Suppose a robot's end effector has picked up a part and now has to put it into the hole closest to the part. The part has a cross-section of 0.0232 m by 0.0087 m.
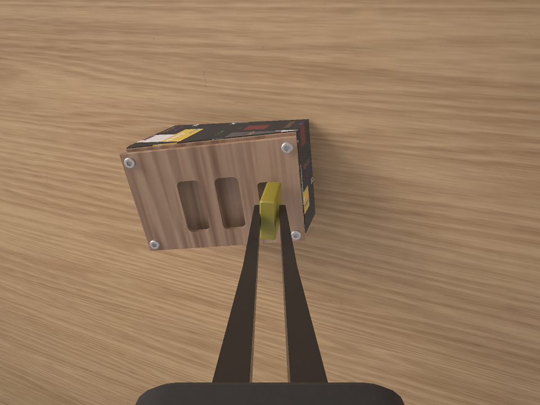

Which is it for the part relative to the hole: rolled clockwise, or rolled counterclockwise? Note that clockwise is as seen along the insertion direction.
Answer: Clockwise
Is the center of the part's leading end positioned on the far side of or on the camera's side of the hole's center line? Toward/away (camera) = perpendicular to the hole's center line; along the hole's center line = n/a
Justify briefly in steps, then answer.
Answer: Leading end at x=274, y=199, hole at x=268, y=201
Gap along the axis ≈ 2.6 mm
Pushed straight in, it lands at x=274, y=197
Its miss has a component of 4.3 px towards the camera
Scale that way ≈ 1.51 px/mm
Offset = 4.3 / 1.51 = 2.8 mm
Answer: Camera's side
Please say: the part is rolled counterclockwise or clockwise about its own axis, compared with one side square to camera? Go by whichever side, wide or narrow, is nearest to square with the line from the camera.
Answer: Counterclockwise
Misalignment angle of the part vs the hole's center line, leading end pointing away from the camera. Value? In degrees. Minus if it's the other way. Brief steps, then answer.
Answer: If it were straight, the part would be seen about 25° from end-on
It's seen about 27° from end-on
Its back end leans 27 - 25 = 2° away from the camera, so its leading end points towards the camera
Answer: -2
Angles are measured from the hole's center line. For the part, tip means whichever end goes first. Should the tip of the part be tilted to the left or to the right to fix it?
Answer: The tip should be tilted to the left.
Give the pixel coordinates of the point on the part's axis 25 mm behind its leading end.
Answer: x=268, y=220
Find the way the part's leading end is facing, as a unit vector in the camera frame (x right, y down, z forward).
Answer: [0.14, -0.44, 0.89]
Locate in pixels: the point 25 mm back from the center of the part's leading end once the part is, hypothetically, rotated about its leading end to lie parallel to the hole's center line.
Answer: x=271, y=219
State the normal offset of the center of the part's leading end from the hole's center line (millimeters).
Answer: 4.6 mm
